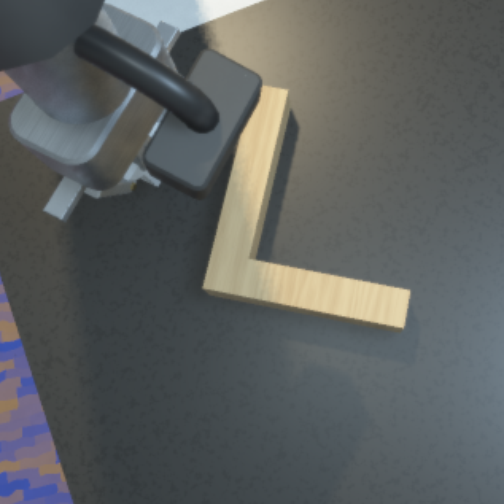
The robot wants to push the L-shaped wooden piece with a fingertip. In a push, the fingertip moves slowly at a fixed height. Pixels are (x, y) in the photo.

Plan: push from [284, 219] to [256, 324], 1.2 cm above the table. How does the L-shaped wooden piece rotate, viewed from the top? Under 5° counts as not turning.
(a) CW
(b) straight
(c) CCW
b
